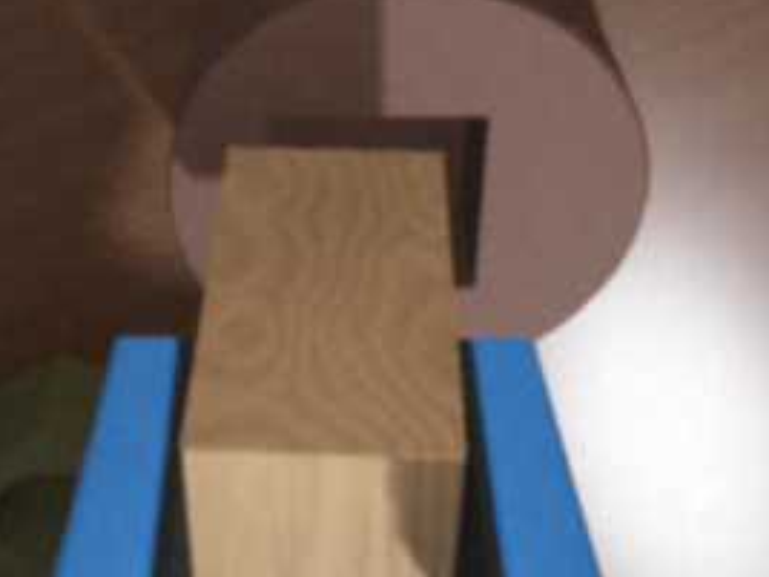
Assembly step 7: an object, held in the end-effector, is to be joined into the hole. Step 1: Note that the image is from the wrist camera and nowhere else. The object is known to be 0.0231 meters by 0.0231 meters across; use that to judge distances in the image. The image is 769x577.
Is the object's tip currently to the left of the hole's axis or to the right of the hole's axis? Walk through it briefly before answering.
Tip at (334, 229), hole at (375, 206)
Gap along the axis ≈ 9.8 mm
Pushed straight in, it lands at (333, 179)
Its miss has a component of 40.4 px to the left
Scale that way ≈ 8.24 px/mm
Offset = 40.4 / 8.24 = 4.9 mm
Answer: Left

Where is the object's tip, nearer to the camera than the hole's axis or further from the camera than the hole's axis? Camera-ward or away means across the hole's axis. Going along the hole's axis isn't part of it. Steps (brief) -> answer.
Tip at (334, 229), hole at (375, 206)
Gap along the axis ≈ 9.8 mm
Pushed straight in, it lands at (333, 179)
Its miss has a component of 28.7 px nearer to the camera
Scale that way ≈ 6.71 px/mm
Offset = 28.7 / 6.71 = 4.3 mm
Answer: Nearer

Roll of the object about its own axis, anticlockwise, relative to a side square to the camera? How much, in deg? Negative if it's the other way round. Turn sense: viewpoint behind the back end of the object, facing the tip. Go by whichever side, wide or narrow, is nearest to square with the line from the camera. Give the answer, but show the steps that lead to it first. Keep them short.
Across its tip, its midline runs from (233, 226) to (436, 232)
Square to the camera, that would run from (233, 225) to (436, 234)
So it's rolled about 1° anticlockwise
Answer: +1

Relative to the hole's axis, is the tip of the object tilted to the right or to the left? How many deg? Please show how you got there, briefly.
Tip at (334, 229)
30 mm back along its center line: (326, 442)
If it were straight, that would be at (339, 430)
The difference has a component of 14.6 px to the left
At about 10.79 px/mm, that's 14.6 / 10.79 = 1.4 mm
Its back end leans asin(1.4 / 30) = 3° that way, so its tip points to the right
Answer: Right, 3°

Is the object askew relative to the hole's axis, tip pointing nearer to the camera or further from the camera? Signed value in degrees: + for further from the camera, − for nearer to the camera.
-3
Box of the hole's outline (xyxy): [266, 115, 489, 289]
